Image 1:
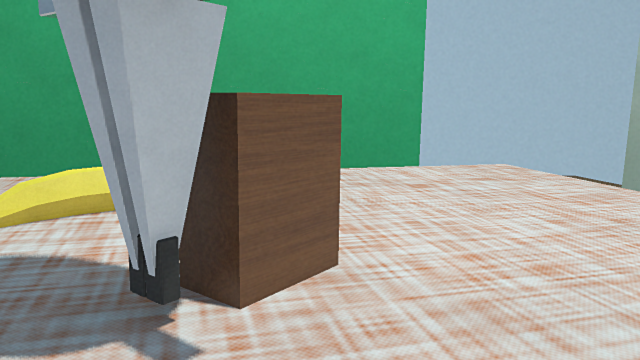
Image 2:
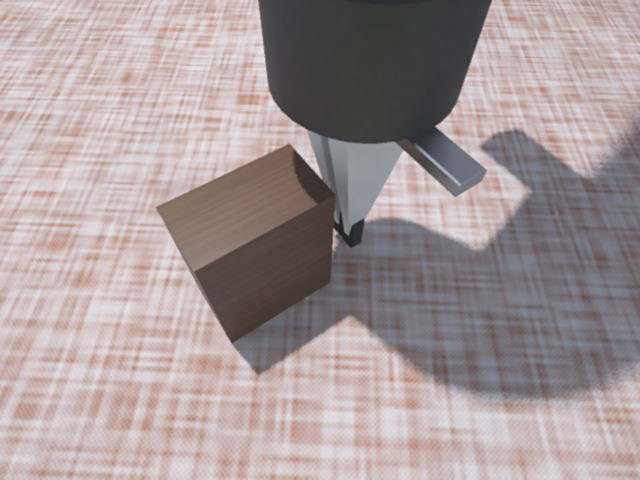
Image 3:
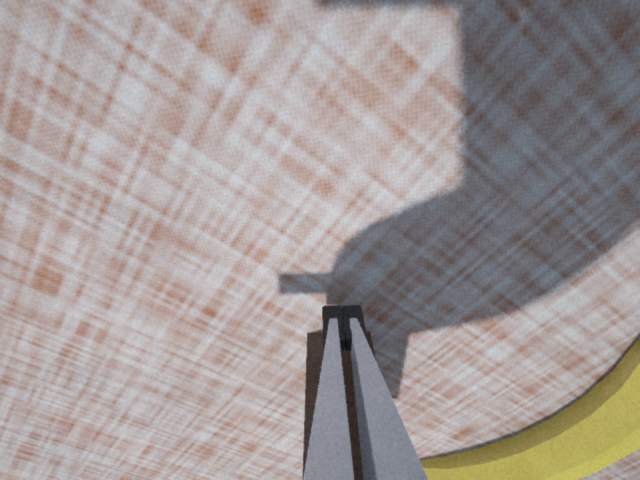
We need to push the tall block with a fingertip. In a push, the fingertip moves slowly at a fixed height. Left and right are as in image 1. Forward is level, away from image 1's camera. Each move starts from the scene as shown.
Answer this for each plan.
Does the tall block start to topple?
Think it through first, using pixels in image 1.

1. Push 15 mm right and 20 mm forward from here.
Center of mass: (264, 187)
Path: (155, 295) to (216, 273)
The push is 8 mm up, and the edge of the base is 29 mm past the center of mass.
Tipping takes table friction over about 3.6, and most tables have less.
Answer: No

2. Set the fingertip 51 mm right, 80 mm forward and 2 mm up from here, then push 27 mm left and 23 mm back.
Center of mass: (264, 187)
Path: (315, 225) to (253, 237)
The push is 10 mm up, and the edge of the base is 29 mm past the center of mass.
Tipping takes table friction over about 2.9, and most tables have less.
Answer: No
